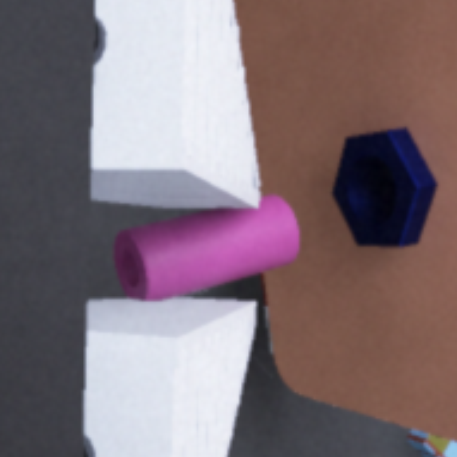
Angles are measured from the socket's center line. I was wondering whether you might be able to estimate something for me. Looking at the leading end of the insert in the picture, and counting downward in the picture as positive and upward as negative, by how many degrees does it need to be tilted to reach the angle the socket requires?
+4°
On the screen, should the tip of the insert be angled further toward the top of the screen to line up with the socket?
No
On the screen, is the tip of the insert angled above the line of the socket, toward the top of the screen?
Yes
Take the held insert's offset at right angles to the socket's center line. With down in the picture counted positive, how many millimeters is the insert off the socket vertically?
3.7 mm
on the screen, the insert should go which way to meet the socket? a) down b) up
b
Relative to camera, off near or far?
Far
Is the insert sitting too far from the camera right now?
Yes
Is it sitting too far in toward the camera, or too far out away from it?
Too far out away from it
